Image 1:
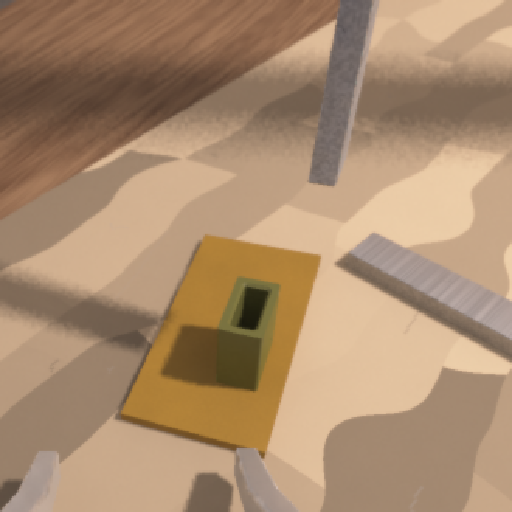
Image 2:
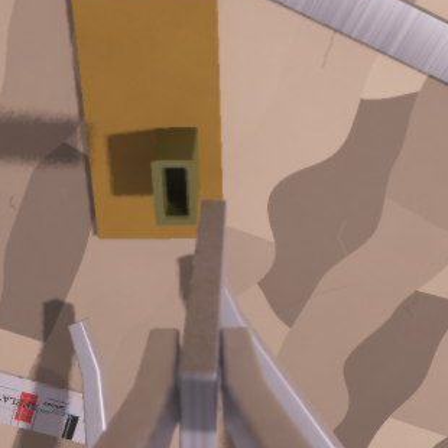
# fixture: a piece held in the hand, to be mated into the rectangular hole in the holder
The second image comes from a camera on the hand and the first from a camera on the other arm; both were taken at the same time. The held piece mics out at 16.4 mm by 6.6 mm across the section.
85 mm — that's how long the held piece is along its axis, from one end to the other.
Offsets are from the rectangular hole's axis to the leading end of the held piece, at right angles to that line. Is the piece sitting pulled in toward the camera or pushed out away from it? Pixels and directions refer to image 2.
Pulled in toward the camera, 13 mm.

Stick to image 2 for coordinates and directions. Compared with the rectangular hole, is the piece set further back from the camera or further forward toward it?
Further forward
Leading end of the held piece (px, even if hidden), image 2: [214, 228]
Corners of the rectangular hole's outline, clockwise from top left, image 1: [244, 283], [269, 288], [255, 329], [229, 323]
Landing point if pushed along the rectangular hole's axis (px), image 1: [305, 289]
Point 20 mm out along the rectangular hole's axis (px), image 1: [254, 253]
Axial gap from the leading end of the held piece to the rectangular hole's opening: 40 mm
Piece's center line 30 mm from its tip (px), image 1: [352, 39]
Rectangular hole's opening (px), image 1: [249, 306]
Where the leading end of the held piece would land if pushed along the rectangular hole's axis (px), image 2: [217, 160]

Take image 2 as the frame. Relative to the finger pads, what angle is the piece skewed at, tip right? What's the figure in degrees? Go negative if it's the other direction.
3
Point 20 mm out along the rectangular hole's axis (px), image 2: [169, 226]

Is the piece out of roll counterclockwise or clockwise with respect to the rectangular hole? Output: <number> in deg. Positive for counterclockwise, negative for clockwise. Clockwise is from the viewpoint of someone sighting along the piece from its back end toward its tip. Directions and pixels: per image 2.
-1
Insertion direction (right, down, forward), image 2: [0.04, -0.49, 0.87]

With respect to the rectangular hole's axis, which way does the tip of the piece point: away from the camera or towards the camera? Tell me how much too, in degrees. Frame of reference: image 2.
Away, 9°

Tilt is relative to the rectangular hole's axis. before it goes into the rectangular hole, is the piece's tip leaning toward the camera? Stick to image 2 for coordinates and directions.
no
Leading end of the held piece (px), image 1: [327, 171]

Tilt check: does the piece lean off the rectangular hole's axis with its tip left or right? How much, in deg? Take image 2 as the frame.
Right, 1°
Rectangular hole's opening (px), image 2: [174, 193]

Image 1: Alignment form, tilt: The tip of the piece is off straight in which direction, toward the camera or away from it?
The tip is off straight by 9° toward the camera.

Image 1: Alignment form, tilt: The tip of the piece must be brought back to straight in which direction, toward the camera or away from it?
The tip must be brought back 9° away from the camera.
